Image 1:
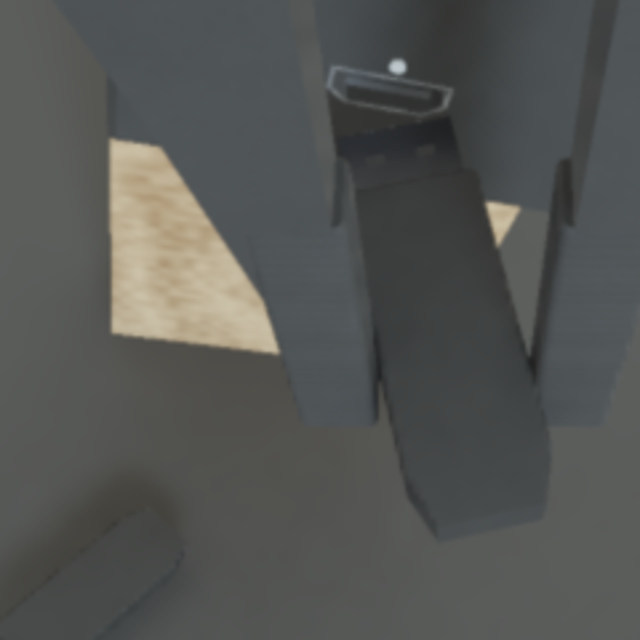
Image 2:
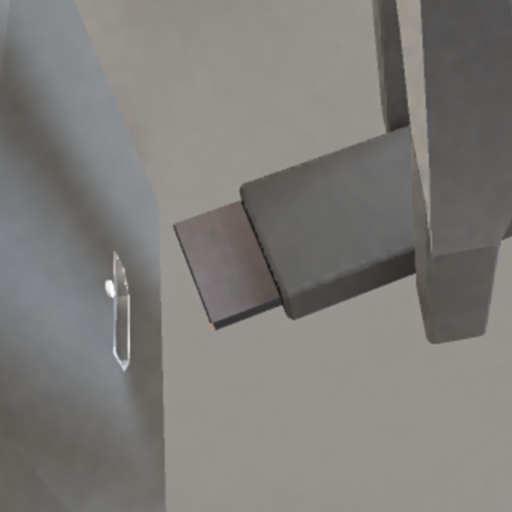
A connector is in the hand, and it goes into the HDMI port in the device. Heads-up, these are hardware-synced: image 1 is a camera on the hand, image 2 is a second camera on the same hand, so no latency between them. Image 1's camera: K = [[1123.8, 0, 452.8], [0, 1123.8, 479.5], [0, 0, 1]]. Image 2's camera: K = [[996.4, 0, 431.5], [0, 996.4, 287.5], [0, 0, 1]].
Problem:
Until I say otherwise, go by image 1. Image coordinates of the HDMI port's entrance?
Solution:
[388, 93]
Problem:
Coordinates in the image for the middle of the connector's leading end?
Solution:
[393, 136]
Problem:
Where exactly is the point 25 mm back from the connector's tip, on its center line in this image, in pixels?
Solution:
[439, 318]
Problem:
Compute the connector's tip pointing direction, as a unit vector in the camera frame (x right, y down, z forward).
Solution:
[-0.23, -0.93, 0.29]
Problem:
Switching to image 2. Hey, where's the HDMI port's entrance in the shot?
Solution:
[121, 314]
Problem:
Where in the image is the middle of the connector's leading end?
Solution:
[193, 280]
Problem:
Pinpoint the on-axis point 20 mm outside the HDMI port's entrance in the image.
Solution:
[280, 287]
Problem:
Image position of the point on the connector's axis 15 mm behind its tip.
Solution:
[308, 237]
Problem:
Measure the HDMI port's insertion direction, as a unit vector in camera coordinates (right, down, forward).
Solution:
[-0.98, 0.17, -0.07]
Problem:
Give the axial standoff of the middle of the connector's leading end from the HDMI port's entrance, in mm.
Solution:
10
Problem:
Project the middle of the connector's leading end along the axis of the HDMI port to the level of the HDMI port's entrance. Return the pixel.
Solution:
[110, 294]
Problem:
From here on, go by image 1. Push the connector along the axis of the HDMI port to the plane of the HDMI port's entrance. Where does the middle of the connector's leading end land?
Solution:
[395, 70]
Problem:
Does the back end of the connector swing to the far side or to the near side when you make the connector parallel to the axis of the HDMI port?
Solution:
near side
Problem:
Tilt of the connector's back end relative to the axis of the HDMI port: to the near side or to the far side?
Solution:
far side
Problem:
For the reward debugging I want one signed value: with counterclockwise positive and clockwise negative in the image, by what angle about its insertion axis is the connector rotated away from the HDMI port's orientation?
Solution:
16°
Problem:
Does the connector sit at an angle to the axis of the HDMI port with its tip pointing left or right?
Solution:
left
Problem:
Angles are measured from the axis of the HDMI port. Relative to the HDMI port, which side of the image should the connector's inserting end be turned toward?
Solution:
Right
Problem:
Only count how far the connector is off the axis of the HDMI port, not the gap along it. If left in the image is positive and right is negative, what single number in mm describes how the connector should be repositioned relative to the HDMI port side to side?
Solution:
+1 mm
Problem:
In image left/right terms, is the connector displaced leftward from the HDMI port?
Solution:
No
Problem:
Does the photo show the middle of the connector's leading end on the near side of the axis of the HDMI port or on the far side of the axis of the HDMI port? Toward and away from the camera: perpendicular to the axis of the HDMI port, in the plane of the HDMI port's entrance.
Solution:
near side
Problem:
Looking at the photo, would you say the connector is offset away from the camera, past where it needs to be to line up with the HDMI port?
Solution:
No
